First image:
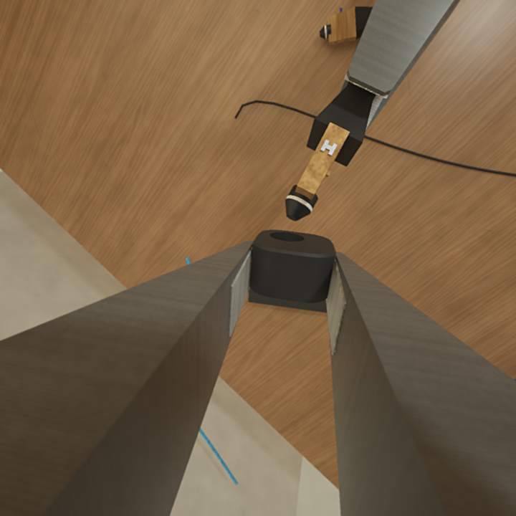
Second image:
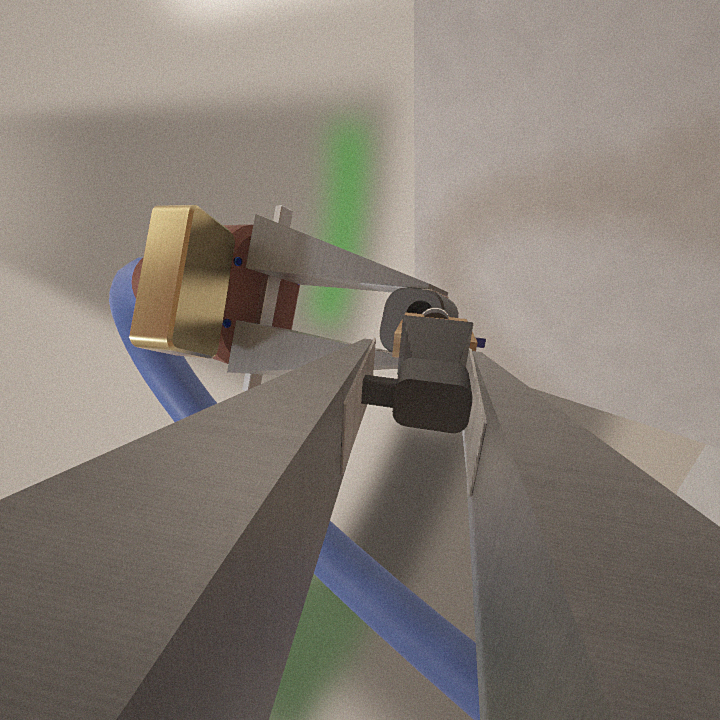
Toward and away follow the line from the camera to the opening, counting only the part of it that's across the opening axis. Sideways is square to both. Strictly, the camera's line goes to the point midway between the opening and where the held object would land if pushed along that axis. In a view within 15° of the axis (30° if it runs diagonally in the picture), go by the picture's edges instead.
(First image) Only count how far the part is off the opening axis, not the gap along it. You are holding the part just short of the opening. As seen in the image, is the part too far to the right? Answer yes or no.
Yes
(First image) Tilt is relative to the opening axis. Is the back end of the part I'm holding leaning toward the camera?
No.
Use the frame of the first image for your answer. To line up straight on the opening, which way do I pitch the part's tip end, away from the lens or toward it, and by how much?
Away from the lens, 27.4°
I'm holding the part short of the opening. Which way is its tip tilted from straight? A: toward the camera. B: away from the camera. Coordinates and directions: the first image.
A
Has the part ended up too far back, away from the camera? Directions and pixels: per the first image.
Yes
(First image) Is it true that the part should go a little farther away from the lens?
No
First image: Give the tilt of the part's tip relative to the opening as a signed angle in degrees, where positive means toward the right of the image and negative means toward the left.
-20.7°
